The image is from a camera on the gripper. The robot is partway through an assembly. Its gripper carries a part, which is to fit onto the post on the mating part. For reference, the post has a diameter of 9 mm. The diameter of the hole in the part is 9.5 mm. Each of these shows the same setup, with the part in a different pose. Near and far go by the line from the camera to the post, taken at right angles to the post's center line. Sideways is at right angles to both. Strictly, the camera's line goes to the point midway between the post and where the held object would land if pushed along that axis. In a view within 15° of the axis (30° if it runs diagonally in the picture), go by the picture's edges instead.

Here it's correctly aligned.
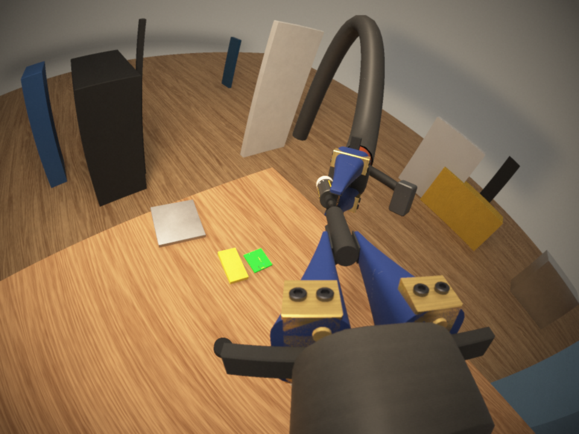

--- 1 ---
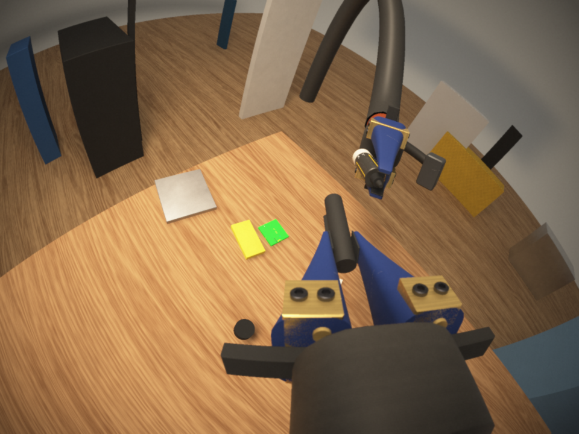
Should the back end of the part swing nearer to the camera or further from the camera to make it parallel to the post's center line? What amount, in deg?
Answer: nearer, 9°

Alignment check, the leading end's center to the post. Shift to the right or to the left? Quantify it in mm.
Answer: right, 34 mm

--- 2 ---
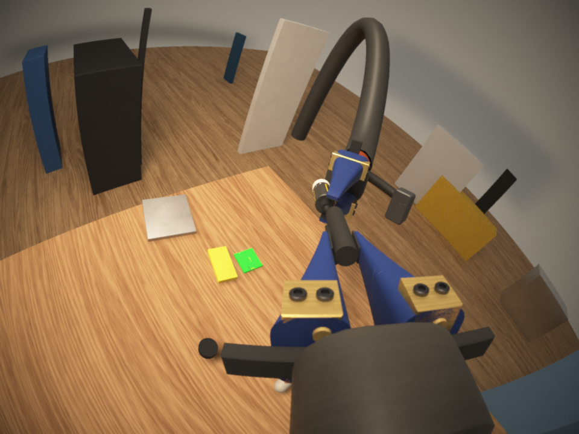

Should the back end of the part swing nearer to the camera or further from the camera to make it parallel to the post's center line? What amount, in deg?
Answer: 0°

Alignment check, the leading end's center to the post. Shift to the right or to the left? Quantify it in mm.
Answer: left, 4 mm

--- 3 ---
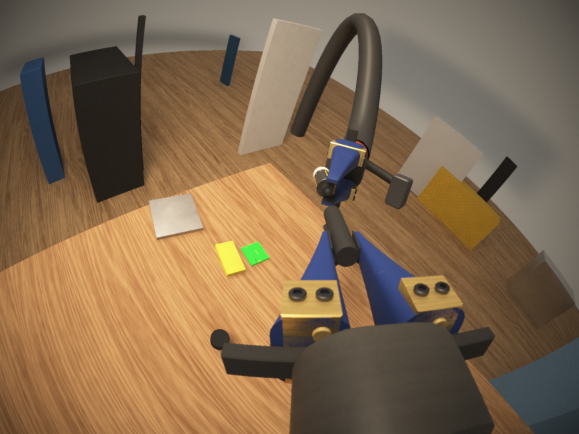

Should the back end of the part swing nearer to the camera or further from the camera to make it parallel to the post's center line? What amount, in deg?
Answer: nearer, 1°

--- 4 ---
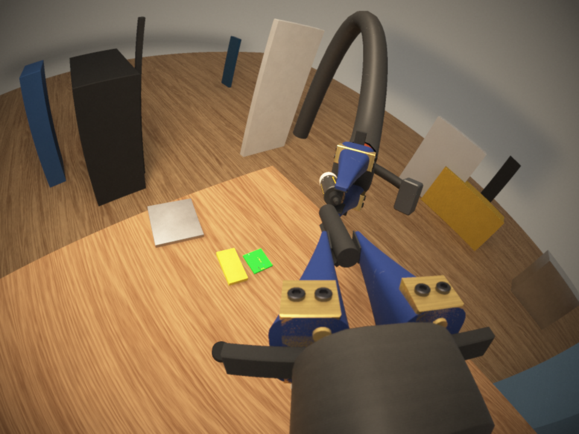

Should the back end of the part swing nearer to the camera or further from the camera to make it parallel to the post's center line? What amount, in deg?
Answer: nearer, 5°

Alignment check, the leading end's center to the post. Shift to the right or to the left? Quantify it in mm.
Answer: right, 8 mm

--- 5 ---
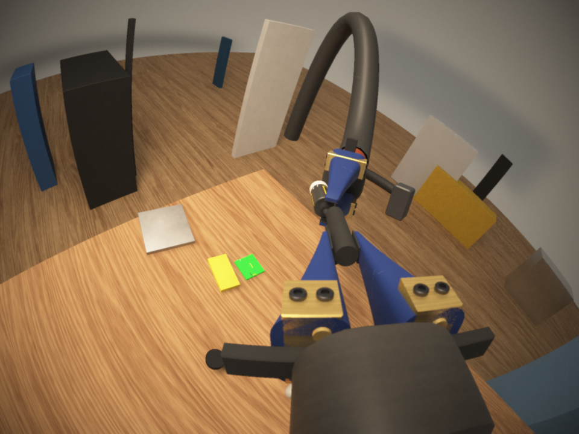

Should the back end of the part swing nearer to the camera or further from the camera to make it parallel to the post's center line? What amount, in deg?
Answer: further, 1°

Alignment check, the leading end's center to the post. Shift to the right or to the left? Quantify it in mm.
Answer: left, 5 mm

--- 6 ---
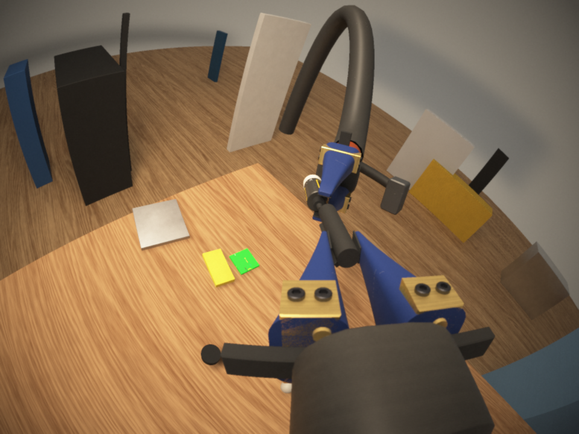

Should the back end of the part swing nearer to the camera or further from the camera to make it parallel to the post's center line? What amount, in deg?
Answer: nearer, 3°

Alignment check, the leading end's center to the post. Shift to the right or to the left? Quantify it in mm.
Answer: left, 4 mm

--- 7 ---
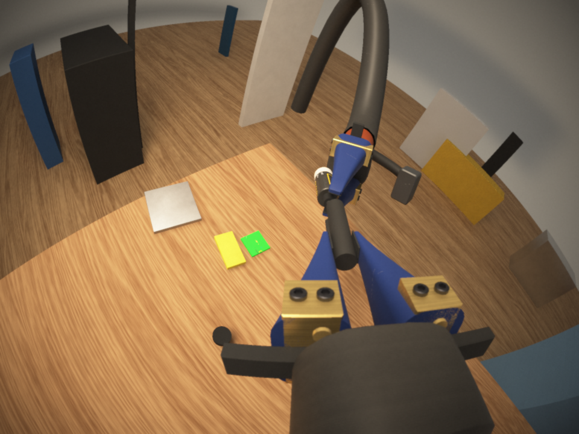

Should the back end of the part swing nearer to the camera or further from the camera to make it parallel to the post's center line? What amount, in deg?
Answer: nearer, 3°

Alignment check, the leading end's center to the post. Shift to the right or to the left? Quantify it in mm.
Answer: left, 3 mm
